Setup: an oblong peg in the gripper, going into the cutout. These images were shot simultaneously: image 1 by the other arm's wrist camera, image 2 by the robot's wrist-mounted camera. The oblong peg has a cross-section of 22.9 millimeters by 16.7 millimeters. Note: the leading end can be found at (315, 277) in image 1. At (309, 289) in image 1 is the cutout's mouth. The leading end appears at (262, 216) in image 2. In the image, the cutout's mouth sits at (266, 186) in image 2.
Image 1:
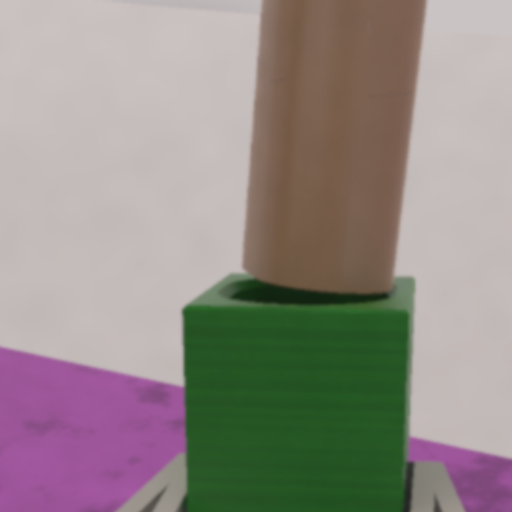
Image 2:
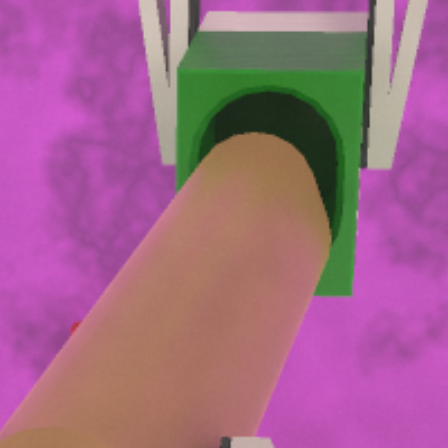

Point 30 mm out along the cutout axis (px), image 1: (311, 10)
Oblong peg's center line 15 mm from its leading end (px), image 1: (328, 146)
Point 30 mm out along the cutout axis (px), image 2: (249, 254)
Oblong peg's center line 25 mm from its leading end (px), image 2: (229, 273)
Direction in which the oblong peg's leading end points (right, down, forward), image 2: [0.25, -0.46, 0.86]
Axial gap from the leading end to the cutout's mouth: 1.0 mm
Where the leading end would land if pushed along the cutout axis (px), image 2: (262, 214)
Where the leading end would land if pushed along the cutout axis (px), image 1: (315, 285)
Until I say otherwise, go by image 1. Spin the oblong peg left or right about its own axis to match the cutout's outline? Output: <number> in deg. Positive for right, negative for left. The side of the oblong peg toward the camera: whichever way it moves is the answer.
-21
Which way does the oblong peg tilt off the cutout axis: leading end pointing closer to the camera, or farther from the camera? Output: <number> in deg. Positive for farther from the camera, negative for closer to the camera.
+1
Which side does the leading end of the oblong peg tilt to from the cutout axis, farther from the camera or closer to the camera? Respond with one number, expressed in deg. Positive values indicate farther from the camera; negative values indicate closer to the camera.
+1
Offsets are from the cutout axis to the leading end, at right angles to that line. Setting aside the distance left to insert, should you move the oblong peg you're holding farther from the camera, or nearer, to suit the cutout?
Nearer
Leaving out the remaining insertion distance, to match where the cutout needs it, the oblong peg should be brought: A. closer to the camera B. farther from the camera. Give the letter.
A
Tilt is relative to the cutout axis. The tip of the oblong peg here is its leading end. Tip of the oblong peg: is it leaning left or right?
Left.
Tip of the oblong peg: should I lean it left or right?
Right.
